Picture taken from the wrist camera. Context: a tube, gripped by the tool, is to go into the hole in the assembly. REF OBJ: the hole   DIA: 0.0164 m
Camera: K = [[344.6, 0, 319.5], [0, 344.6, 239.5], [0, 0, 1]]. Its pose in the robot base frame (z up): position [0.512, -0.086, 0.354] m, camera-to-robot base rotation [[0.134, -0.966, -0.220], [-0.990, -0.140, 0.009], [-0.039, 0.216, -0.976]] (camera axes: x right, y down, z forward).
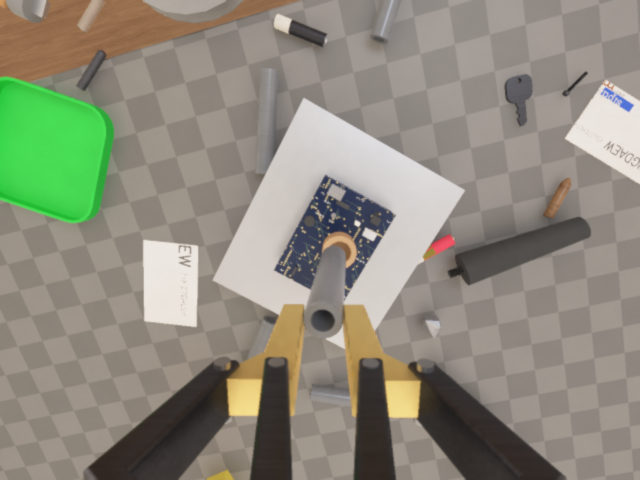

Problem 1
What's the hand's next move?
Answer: Tilt the tube's back end 2.8 degrees right, pivoting on its tip. Move the tube 4.1 mm right and 4.8 mm down in the image. Then guide it straight in.
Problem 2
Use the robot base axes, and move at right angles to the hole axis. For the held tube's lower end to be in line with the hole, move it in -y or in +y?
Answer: -y
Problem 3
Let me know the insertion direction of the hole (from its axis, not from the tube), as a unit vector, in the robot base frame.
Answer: [0.00, 0.00, -1.00]
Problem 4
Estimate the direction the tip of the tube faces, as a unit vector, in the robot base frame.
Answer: [0.02, -0.05, -1.00]
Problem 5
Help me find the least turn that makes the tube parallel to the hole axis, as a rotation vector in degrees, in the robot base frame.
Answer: [3, 1, 0]
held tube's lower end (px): (333, 257)
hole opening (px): (339, 252)
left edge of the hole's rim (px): (327, 252)
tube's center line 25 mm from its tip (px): (331, 270)
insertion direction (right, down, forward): [0.04, -0.22, 0.98]
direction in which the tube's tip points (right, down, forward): [0.09, -0.23, 0.97]
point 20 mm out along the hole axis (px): (339, 260)
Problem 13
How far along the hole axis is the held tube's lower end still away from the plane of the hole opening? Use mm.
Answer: Unclear when looking along the axis: roughly 9 to 35 mm. A side view would settle it.
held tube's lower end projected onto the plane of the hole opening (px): (333, 246)
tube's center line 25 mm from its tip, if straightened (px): (333, 269)
